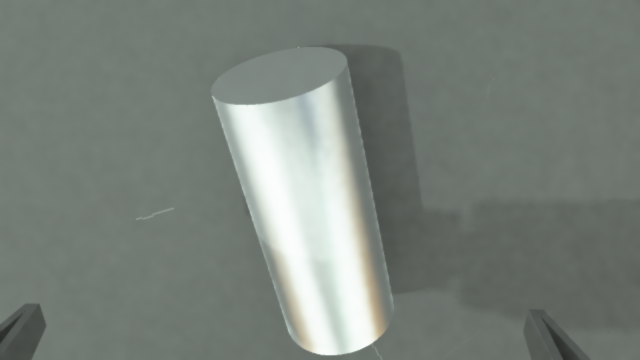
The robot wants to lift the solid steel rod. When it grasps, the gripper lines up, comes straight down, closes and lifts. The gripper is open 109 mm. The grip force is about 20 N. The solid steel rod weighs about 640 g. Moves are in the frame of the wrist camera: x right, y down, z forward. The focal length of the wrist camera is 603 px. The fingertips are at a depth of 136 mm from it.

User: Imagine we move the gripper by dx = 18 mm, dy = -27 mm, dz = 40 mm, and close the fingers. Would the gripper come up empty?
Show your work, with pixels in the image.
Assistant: Open fingertips: (167, 192) and (539, 195)
Their height above the table: 14 mm
Way in: clear.
The fingers overlap it by 21 mm from their tips.
Width at the pads: 36 mm
Once gripped, the pads press on it about 10° from head-on.
Weight: about 640 g
Center of mass: (313, 207), 2 mm horizontally from the middle of where it's gripped
The pads can hold that.
Answer: No.
